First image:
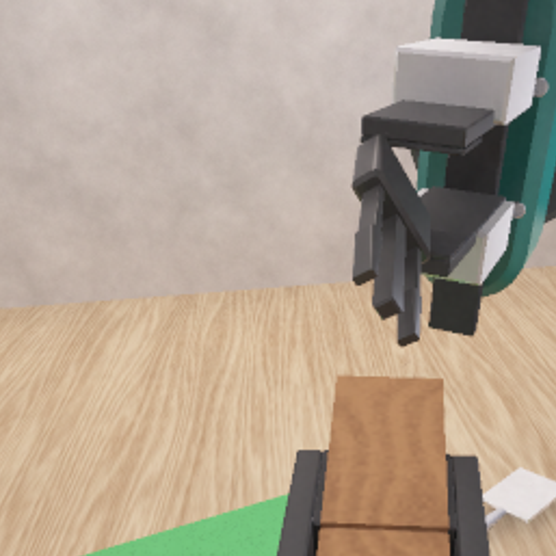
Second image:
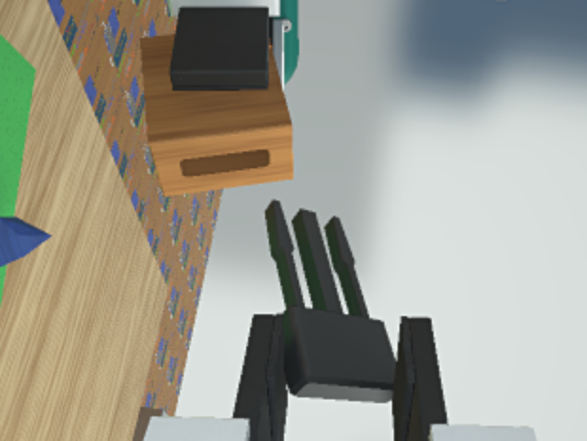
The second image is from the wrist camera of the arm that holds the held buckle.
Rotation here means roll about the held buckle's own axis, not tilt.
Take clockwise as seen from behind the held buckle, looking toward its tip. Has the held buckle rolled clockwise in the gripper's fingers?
Yes
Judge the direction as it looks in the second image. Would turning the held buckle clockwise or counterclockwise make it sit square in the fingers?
Counterclockwise
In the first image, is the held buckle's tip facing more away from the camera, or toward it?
Toward
